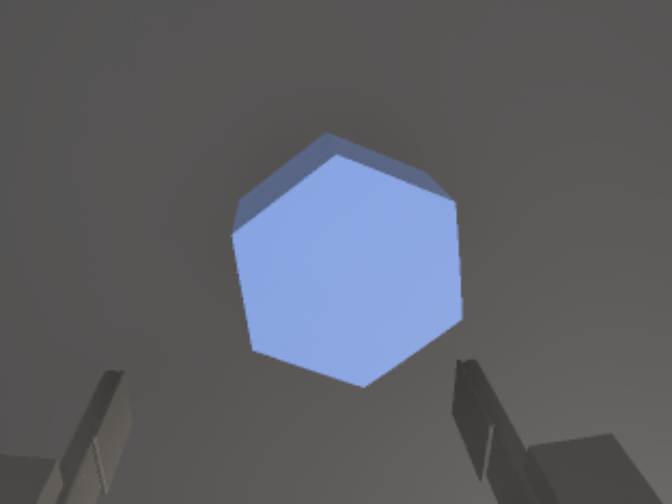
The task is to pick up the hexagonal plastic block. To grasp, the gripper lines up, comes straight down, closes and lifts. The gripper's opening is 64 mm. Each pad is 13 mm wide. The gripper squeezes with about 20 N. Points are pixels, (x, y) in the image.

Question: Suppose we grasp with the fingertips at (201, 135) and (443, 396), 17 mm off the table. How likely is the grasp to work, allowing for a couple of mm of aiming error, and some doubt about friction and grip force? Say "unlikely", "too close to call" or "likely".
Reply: likely
